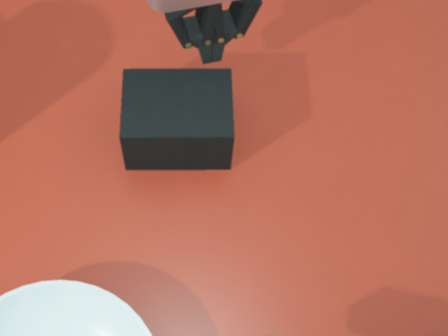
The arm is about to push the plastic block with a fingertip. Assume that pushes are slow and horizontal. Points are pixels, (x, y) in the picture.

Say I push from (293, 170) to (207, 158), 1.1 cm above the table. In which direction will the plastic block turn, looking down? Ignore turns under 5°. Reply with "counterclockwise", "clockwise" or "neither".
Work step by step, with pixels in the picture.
In the picture, it goes mostly left.
The center of mass is at (177, 120). Projected to the push's height, it's at (178, 129).
The push's line passes below the center of mass.
Pushing left, below the center of mass, turns it clockwise.
Answer: clockwise
